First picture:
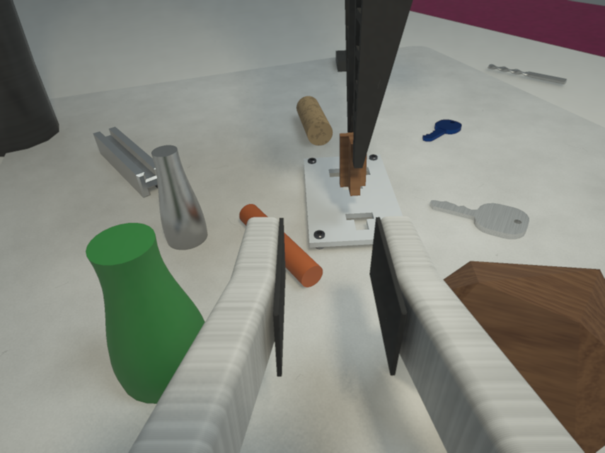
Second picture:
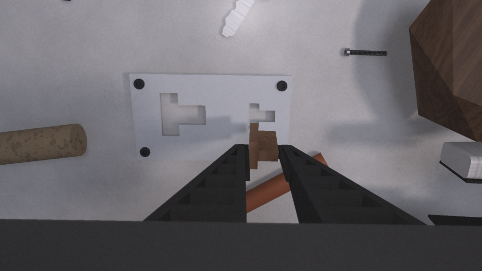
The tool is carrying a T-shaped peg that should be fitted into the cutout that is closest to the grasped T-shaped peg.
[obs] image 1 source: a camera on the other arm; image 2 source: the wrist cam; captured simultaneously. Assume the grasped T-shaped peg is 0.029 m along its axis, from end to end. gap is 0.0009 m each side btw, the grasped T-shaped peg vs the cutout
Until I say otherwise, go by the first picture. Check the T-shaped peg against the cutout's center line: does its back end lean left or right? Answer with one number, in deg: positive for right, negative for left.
0
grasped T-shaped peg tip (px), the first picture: (353, 189)
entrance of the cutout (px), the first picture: (360, 221)
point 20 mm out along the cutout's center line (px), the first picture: (362, 190)
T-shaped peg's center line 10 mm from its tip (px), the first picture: (353, 172)
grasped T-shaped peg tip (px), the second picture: (262, 135)
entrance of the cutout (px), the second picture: (261, 116)
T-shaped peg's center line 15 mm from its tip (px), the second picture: (263, 145)
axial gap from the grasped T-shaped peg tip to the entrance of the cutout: 21 mm
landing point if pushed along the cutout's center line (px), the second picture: (260, 123)
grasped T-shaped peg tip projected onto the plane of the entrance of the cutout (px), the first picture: (352, 221)
